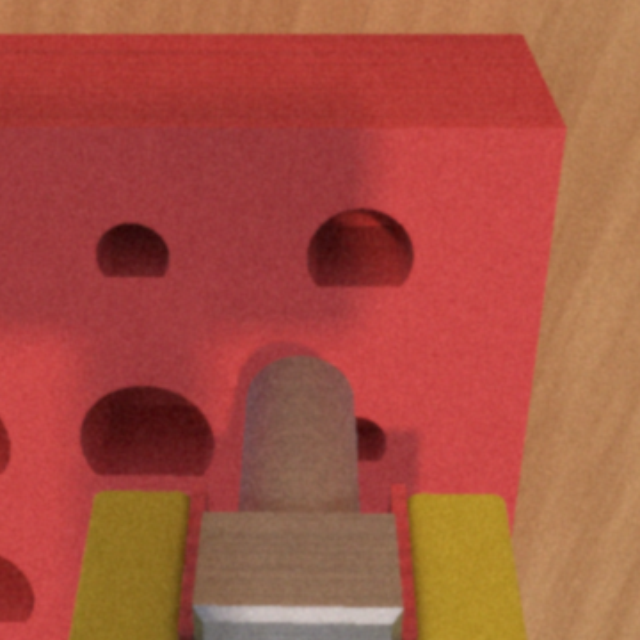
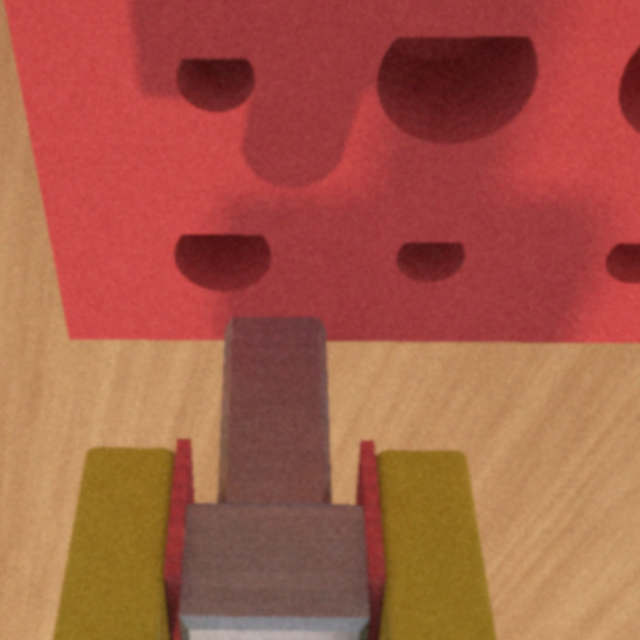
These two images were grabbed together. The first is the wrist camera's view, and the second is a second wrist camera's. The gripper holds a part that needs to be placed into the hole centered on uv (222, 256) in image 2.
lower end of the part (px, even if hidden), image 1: (300, 397)
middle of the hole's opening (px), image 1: (360, 257)
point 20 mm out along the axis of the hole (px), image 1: (365, 330)
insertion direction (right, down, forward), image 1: [0.03, -0.57, 0.82]
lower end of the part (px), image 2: (275, 332)
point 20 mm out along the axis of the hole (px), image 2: (217, 354)
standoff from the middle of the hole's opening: 23.3 mm
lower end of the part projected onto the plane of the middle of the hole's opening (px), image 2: (276, 216)
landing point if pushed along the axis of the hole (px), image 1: (300, 308)
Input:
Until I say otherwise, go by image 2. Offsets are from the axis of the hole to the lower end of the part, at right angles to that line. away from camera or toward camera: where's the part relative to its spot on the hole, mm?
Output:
toward camera, 8.2 mm
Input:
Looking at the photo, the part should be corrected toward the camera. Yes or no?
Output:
No
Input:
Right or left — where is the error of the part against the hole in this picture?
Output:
Right
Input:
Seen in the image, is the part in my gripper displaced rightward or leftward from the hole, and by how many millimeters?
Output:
Rightward, 7.8 mm
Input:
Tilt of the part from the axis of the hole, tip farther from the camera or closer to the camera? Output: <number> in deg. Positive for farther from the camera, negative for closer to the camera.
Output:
0.5
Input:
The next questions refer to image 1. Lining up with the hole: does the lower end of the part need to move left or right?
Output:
right
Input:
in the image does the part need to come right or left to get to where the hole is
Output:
right
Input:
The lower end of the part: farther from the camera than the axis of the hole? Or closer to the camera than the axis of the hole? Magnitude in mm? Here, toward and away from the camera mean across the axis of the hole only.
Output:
farther, 7.5 mm
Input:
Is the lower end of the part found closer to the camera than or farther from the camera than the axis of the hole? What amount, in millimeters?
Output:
farther, 7.5 mm
